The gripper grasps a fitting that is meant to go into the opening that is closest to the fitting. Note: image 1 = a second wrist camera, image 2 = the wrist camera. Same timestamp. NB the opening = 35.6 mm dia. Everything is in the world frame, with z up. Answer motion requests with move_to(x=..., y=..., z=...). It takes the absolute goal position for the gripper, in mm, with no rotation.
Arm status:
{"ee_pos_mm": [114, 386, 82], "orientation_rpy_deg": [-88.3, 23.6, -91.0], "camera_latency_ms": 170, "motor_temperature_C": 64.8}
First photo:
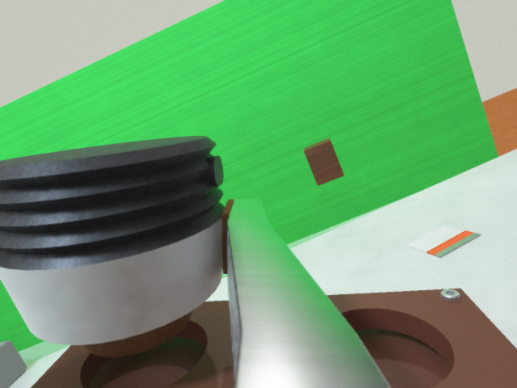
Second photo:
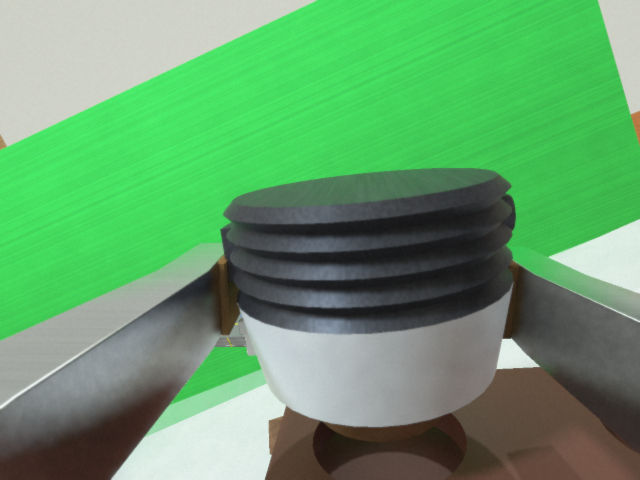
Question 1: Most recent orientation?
[-88.3, 23.6, -91.0]
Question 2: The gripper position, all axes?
[114, 386, 82]
